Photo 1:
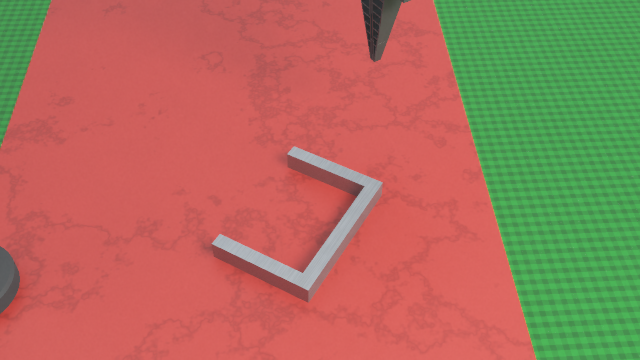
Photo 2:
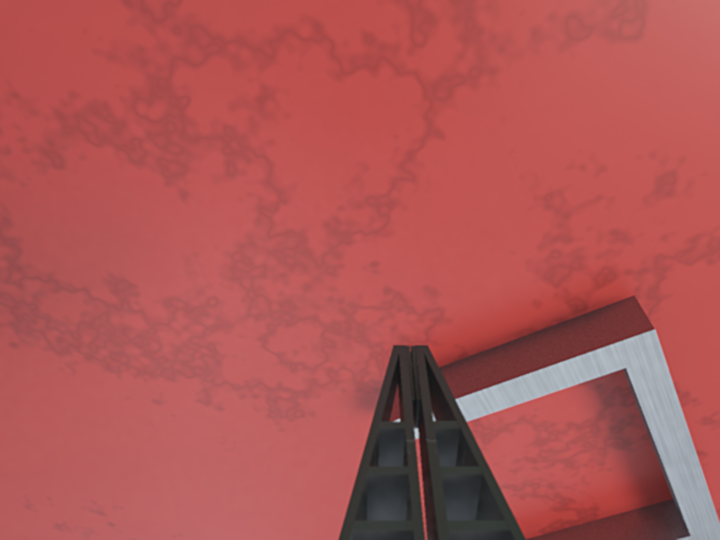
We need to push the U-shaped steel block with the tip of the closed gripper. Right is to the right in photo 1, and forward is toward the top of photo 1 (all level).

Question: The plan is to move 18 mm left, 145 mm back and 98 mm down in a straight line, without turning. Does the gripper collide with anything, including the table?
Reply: Yes
